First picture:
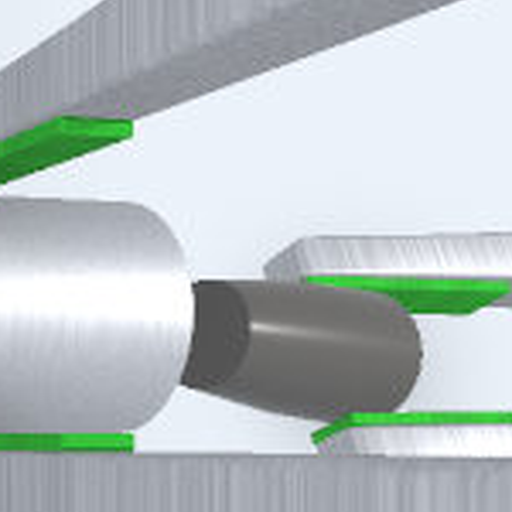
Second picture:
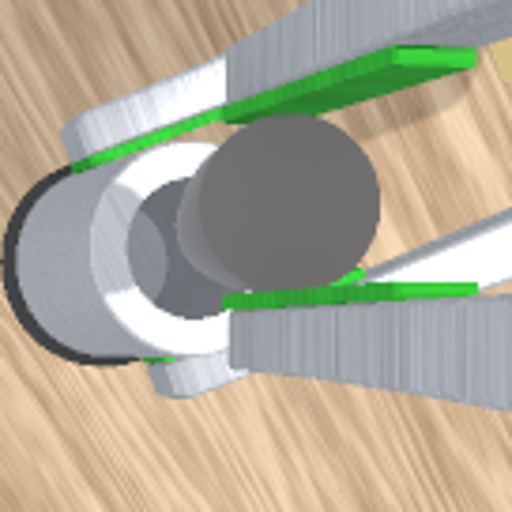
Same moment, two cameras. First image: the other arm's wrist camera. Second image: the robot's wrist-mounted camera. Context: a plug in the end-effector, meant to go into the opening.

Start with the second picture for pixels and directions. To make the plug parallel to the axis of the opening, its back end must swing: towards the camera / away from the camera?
away
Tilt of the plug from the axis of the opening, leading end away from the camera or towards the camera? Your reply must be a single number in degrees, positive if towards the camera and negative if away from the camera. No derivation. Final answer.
-14
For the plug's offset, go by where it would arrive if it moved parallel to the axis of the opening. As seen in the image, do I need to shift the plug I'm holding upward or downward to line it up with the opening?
downward
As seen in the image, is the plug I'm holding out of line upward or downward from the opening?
upward
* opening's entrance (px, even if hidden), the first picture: (118, 318)
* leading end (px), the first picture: (202, 334)
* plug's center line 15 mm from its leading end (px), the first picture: (282, 347)
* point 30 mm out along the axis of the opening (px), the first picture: (328, 322)
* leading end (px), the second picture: (232, 225)
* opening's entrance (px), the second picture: (193, 248)
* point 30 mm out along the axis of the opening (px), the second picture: (309, 230)
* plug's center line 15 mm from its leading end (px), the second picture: (258, 215)
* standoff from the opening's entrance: 10.9 mm
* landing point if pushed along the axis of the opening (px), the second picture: (194, 232)
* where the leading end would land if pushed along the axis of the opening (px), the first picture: (123, 333)
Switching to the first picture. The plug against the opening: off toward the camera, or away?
toward the camera
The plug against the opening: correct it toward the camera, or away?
away
